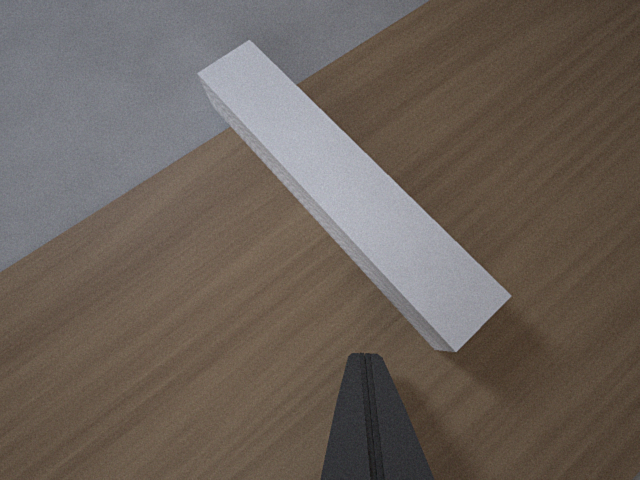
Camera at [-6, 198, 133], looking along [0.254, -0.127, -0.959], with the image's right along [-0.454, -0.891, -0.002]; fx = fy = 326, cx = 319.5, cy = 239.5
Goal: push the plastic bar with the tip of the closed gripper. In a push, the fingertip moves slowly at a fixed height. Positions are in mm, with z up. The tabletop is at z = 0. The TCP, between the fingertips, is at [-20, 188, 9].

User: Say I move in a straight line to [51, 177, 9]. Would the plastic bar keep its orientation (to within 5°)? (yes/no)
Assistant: yes

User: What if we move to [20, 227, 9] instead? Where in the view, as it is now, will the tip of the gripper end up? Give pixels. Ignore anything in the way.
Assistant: [222, 308]

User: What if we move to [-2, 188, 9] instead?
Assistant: [341, 313]

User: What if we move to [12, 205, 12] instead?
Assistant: [282, 301]
